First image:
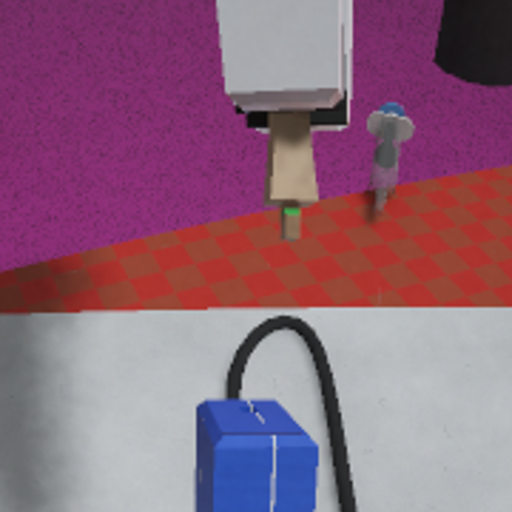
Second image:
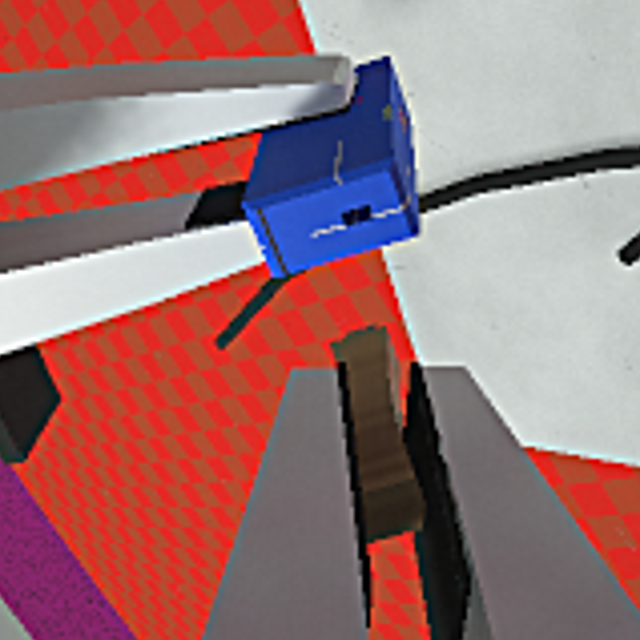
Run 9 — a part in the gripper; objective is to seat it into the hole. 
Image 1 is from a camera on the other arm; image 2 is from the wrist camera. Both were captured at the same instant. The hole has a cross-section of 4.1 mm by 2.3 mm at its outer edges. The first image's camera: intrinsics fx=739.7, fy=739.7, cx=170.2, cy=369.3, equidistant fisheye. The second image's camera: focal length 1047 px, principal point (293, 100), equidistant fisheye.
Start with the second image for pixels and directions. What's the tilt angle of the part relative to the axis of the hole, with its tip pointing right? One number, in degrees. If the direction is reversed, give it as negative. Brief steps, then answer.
Tip at (362, 335)
30 mm back along its center line: (386, 490)
If it were straight, that would be at (357, 497)
The difference has a component of 28.8 px right
At about 10.4 px/mm, that's 28.8 / 10.4 = 2.8 mm
Its rear end leans asin(2.8 / 30) = 5° that way, so its tip points left
Answer: -5
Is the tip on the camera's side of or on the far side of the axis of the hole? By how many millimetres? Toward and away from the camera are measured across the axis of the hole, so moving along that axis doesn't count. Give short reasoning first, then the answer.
The second image: tip at (362, 335), hole at (357, 216)
The first image: tip at (289, 239), hole at (248, 409)
Let g be the gap along the axis, d the offset away from the second image's camera, and s the offset to the right in the second image
s ≈ 1.2 mm
In the second image it looks 14.4 mm out along the axis: 0.43 g + 0.9 d - 0.01 s = 14.4
In the first image it looks 22.7 mm out along the axis: 0.98 g - 0.04 d + 0.22 s = 22.7
Solving: g = 23.1 mm, d = 5.0 mm
Answer: Far side, 5.0 mm
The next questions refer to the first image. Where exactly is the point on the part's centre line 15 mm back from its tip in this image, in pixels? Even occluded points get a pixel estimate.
(288, 130)
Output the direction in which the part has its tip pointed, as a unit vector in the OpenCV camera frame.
[-0.01, 1.00, 0.07]
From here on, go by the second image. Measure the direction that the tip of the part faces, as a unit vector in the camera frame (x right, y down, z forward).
[-0.02, -0.30, 0.95]
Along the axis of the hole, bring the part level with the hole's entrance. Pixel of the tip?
(364, 247)
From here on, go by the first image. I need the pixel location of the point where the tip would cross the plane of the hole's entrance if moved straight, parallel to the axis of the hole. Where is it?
(284, 410)
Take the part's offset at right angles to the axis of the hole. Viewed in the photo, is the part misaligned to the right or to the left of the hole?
Right
